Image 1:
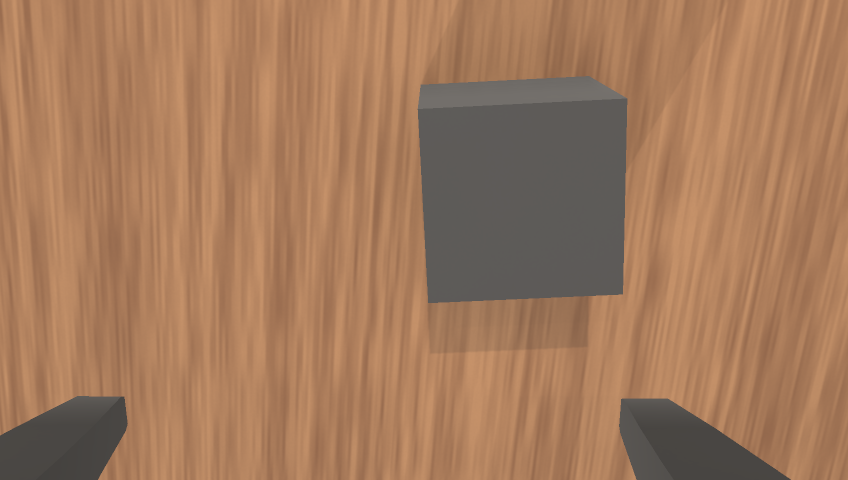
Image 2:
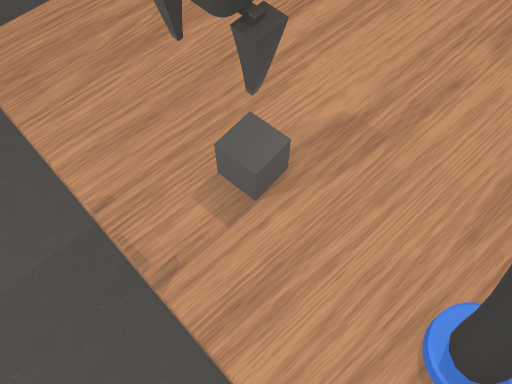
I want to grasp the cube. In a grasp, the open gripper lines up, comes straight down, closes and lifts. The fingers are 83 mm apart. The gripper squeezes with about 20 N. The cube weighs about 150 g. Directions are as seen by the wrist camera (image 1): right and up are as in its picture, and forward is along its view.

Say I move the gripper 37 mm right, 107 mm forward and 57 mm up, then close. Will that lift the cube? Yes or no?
Yes

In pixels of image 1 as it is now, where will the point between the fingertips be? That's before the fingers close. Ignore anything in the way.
(519, 145)

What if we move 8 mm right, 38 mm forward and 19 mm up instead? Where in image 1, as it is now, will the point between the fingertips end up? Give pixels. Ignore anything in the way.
(421, 287)

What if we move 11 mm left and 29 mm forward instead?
(326, 381)

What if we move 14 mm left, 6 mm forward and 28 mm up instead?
(293, 247)

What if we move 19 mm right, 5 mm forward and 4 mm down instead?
(483, 426)

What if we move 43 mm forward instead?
(384, 370)
